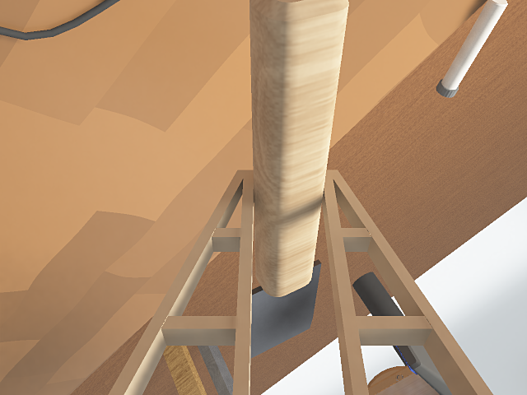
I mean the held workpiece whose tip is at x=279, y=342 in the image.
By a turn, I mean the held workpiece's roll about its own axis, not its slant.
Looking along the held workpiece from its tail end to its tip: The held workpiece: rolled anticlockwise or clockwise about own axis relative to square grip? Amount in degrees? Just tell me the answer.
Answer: anticlockwise, 28 degrees
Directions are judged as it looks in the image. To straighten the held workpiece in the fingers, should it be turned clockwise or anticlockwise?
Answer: clockwise
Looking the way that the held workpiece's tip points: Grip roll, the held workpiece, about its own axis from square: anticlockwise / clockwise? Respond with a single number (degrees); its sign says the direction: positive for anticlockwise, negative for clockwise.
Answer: +28
